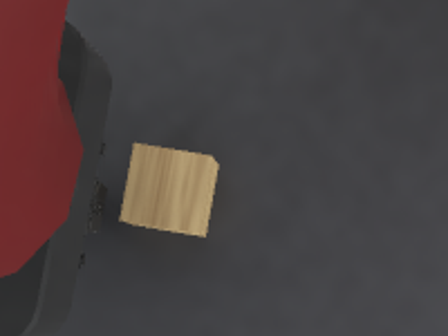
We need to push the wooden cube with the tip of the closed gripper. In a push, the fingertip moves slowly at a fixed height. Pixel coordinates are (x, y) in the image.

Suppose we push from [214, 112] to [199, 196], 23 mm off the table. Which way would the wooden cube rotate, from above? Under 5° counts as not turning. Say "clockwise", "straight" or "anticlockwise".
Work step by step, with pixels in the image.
In the image, it goes mostly down.
The center of mass is at [170, 191].
The push's line passes right of the center of mass.
Pushing down, right of the center of mass, turns it clockwise.
Answer: clockwise
